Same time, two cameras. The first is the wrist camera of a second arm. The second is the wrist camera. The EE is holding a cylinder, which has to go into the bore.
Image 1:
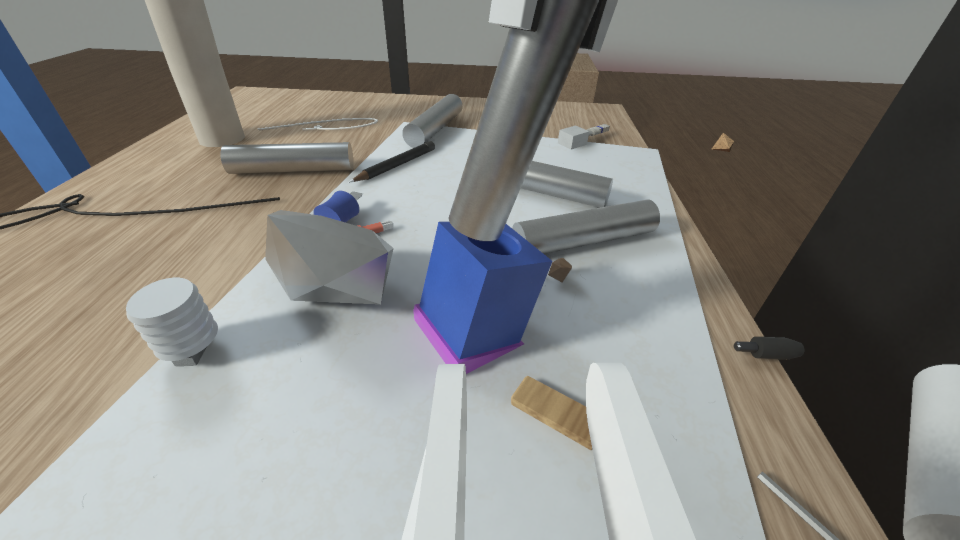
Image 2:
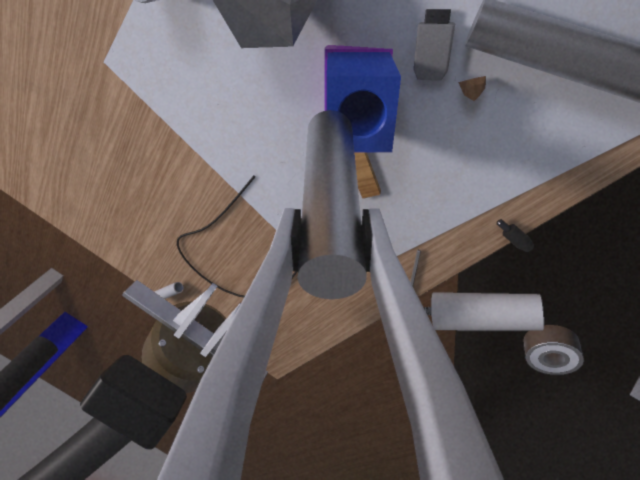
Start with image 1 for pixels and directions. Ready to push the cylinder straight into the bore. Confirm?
No. Swing the cylinder's rear end 4° left and 4° to the far side, pivoting on its leading end. Shift the cylinder 10 mm right and 16 mm to the far side. Then guide it straight in.
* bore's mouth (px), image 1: [494, 240]
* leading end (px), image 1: [475, 224]
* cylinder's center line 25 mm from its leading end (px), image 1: [493, 174]
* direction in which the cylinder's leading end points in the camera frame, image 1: [-0.32, 0.78, 0.55]
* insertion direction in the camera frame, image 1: [-0.25, 0.83, 0.49]
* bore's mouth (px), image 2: [362, 115]
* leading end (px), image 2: [329, 131]
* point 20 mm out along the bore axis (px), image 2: [364, 129]
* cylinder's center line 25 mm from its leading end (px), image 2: [330, 155]
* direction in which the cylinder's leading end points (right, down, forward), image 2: [0.01, -0.70, 0.72]
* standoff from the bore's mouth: 12 mm
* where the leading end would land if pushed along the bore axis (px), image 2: [329, 123]
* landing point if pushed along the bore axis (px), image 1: [468, 247]

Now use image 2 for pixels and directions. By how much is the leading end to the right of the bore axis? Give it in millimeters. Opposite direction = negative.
-19
